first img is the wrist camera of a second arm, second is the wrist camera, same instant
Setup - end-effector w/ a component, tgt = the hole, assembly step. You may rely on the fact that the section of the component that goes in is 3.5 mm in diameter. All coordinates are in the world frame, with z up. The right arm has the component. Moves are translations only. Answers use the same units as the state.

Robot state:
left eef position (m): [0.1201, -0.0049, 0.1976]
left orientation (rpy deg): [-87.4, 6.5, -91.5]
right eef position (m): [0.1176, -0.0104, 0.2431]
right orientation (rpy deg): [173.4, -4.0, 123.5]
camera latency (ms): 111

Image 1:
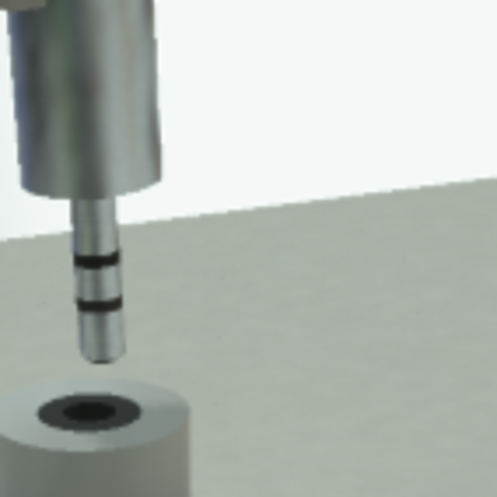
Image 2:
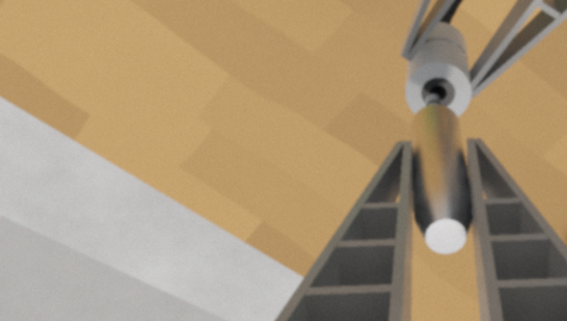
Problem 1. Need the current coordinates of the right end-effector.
[0.1176, -0.0104, 0.2431]
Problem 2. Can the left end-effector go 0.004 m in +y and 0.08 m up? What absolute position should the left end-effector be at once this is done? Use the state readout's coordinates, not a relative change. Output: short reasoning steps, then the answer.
Now at [0.1201, -0.0049, 0.1976]
Move by [0.0000, 0.0040, 0.0800]
x: 0.1201 + 0.0000 = 0.1201
y: -0.0049 + 0.0040 = -0.0009
z: 0.1976 + 0.0800 = 0.2776
Final answer: [0.1201, -0.0009, 0.2776]
